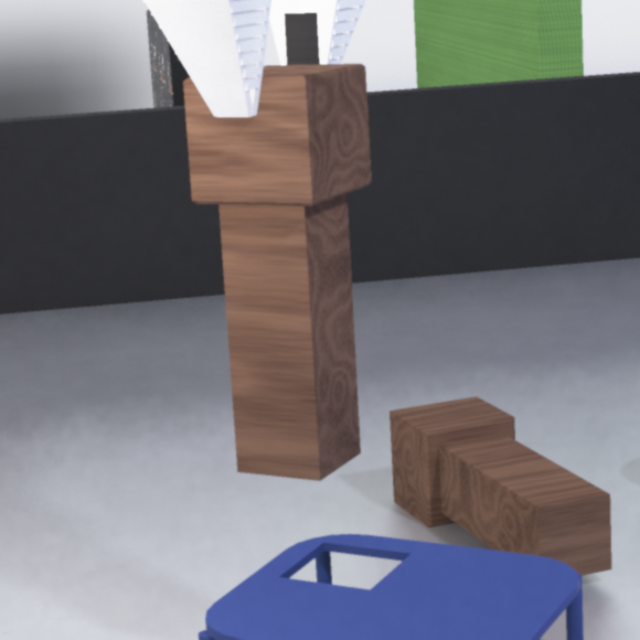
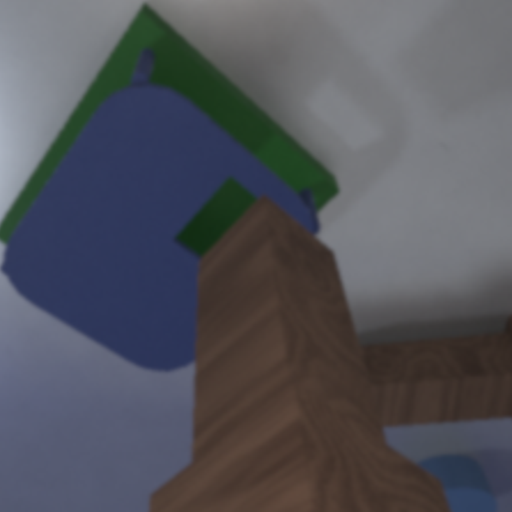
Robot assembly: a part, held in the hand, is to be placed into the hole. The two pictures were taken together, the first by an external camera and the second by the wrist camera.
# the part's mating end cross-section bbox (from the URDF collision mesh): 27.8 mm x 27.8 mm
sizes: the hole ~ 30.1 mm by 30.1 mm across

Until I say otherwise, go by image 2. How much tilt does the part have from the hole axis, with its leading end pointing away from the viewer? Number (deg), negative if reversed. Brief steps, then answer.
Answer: If it were straight, the part would be seen about 31° from end-on
It's seen about 32° from end-on
Its tail end leans 32 - 31 = 1° away from the viewer, so its leading end points toward the viewer
Final answer: -1
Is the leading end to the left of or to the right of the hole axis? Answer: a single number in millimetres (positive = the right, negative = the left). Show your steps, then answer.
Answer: Leading end at (265, 256), hole at (234, 235)
Gap along the axis ≈ 31.5 mm
Pushed straight in, it lands at (260, 206)
Its miss has a component of 27.9 px to the right
Scale that way ≈ 3.0 px/mm
Offset = 27.9 / 3.0 = 9.3 mm
Final answer: 9.3
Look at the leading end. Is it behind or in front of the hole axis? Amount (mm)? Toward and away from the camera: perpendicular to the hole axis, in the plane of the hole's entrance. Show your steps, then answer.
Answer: Image 2: leading end at (265, 256), hole at (234, 235)
Image 1: leading end at (299, 462), hole at (345, 565)
Let g be the gap along the axis, d the offset away from image 2's camera, and s the offset to the right in image 2
s ≈ 9.3 mm
In image 2 it looks 6.5 mm out along the axis: 0.49 g + 0.87 d - 0.04 s = 6.5
In image 1 it looks 31.3 mm out along the axis: 0.93 g + 0.12 d + 0.35 s = 31.3
Solving: g = 31.4 mm, d = -9.8 mm
Final answer: 9.8 mm in front
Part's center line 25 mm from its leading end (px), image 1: (294, 382)
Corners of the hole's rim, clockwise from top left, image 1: (278, 576), (323, 542), (411, 553), (370, 589)
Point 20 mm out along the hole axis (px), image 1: (342, 502)
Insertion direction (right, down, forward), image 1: [0.06, 0.97, 0.22]
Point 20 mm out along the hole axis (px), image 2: (235, 266)
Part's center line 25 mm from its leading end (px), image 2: (271, 307)
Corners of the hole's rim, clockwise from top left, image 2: (230, 175), (296, 230), (237, 287), (172, 240)
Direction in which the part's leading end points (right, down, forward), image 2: [0.01, -0.68, 0.73]
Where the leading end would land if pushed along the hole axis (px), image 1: (306, 560)
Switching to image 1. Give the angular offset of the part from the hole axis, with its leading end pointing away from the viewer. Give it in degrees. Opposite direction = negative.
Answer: 0
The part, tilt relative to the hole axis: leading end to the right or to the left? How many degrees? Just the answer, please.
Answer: 0 degrees
